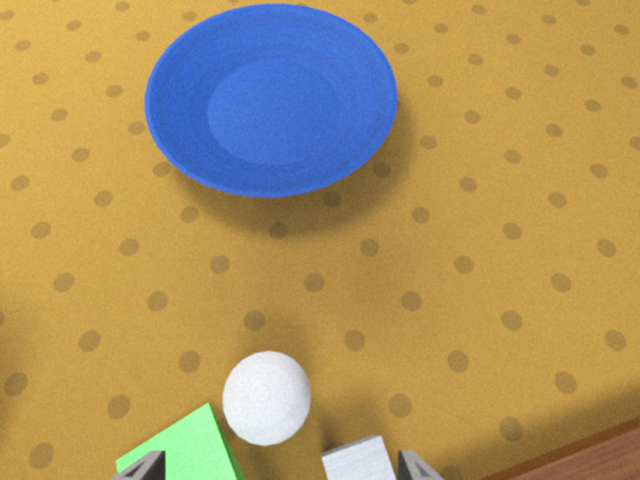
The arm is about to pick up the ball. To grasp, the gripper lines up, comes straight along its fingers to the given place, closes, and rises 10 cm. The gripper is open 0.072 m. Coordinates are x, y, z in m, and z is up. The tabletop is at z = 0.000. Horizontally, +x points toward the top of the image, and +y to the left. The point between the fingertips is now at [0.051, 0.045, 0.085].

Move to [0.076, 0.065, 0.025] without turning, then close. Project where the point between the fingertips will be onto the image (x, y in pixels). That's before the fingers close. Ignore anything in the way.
[252, 399]

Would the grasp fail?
No
